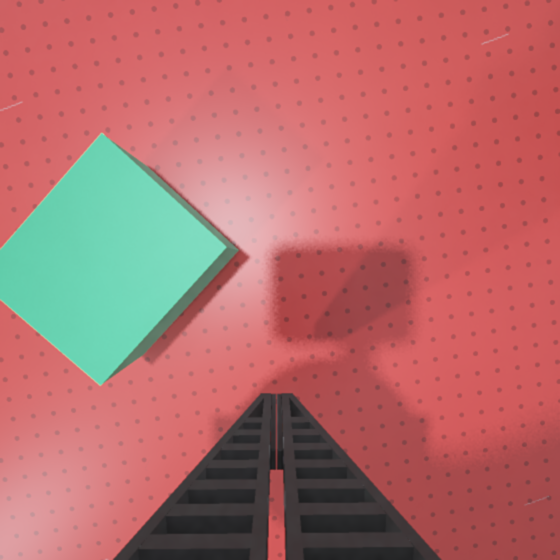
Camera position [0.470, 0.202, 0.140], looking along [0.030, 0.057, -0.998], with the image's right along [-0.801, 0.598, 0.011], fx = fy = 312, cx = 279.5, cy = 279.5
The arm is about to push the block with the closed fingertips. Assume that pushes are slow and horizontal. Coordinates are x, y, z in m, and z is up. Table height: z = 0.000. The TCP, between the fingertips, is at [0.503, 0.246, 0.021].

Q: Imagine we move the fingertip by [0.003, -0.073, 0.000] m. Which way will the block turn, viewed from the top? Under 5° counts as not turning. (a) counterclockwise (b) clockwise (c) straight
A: a
